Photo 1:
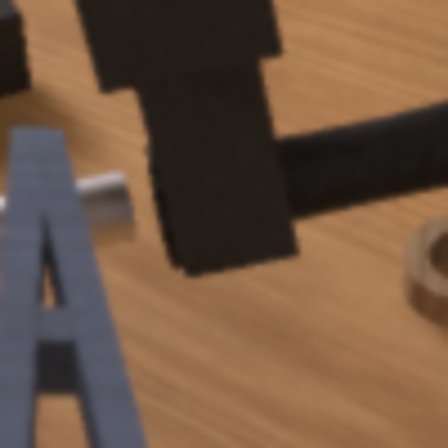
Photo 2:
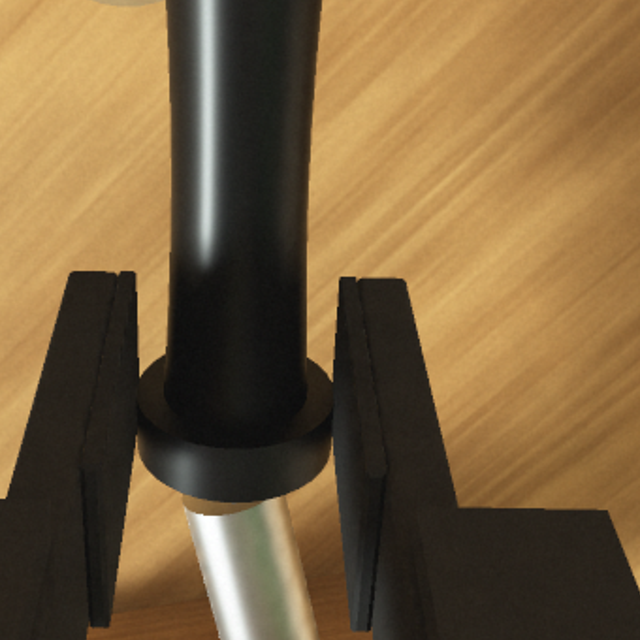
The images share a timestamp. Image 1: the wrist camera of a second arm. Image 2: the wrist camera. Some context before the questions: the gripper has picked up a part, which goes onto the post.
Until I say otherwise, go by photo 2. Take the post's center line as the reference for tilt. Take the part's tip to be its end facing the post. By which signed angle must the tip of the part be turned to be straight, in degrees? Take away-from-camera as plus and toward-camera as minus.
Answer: -11°
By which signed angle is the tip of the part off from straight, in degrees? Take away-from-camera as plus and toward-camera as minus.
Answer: +11°
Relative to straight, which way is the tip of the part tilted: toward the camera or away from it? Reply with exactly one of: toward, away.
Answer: away
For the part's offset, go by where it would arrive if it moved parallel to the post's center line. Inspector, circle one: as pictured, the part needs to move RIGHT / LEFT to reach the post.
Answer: Left
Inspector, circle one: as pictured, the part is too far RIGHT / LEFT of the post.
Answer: Right
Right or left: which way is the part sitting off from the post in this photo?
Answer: right
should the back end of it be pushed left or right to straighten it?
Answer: left
